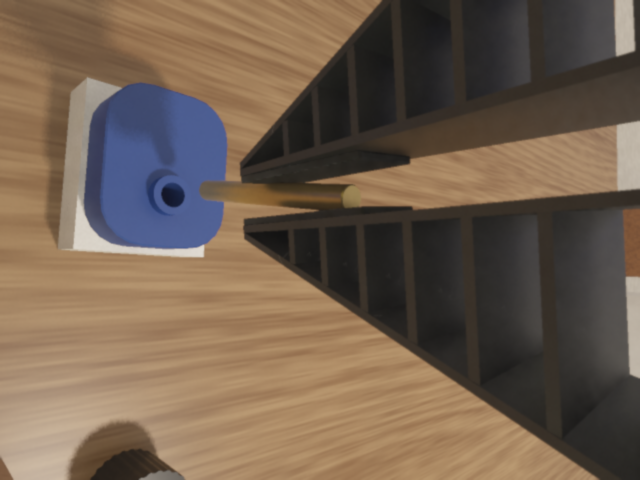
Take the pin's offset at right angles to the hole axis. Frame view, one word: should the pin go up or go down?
up
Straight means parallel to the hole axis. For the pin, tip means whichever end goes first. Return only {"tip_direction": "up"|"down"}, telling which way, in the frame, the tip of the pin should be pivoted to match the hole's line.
{"tip_direction": "down"}
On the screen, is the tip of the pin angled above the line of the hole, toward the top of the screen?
Yes
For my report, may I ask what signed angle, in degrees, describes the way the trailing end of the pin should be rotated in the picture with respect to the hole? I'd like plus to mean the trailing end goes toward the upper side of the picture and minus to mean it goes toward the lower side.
+7.3°
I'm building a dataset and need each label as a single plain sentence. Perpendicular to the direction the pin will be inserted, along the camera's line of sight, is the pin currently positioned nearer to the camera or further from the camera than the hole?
It is positioned further from the camera.
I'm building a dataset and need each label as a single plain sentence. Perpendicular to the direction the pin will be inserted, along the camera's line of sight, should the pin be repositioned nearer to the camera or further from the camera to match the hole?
It should be repositioned nearer to the camera.
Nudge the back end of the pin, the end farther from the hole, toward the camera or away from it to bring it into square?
Away from it
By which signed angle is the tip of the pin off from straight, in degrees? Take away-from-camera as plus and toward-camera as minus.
+2.3°
